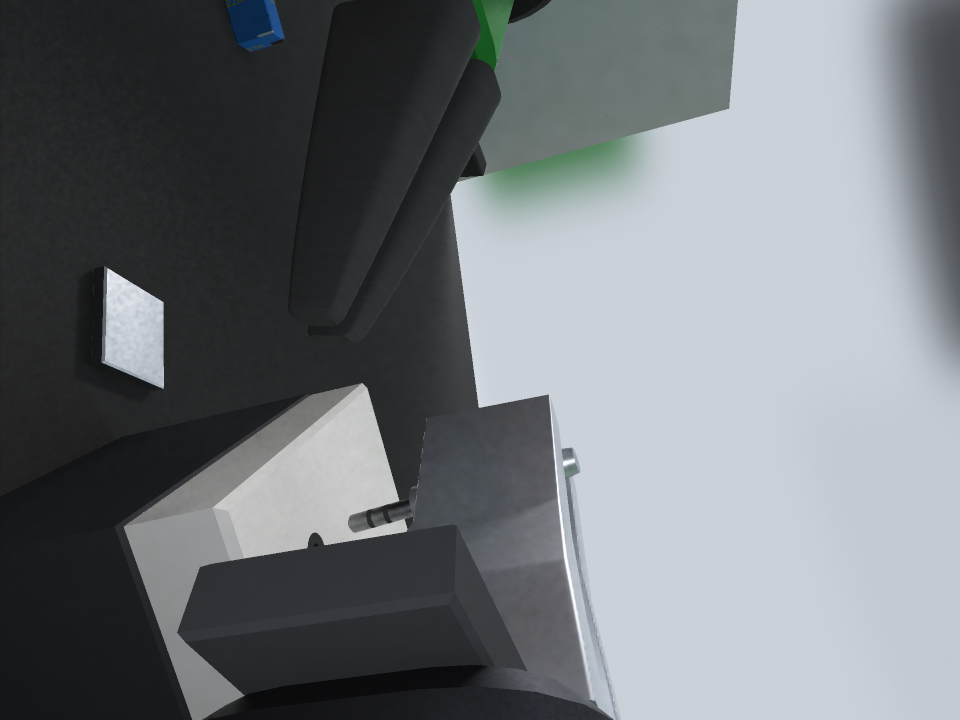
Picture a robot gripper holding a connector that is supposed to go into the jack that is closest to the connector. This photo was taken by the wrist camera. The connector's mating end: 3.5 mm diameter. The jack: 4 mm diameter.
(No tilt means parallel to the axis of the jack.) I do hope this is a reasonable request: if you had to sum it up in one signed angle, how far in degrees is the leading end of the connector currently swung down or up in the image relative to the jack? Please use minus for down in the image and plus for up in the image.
-4°

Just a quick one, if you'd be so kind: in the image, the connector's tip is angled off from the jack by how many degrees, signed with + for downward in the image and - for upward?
+4°

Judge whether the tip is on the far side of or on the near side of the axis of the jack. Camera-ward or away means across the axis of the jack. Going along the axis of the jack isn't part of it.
Far side

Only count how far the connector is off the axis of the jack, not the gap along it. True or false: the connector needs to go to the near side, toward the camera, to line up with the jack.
True

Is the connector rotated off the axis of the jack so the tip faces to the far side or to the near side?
Far side

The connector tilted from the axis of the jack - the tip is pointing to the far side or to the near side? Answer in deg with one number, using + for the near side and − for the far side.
-5
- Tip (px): (351, 524)
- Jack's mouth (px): (317, 554)
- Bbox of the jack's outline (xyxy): [312, 543, 321, 564]
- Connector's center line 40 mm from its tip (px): (547, 468)
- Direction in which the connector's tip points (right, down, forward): [-0.93, 0.31, 0.21]
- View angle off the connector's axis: 64°
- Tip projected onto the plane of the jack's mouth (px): (321, 530)
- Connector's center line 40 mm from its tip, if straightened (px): (554, 483)
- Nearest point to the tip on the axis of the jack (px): (348, 547)
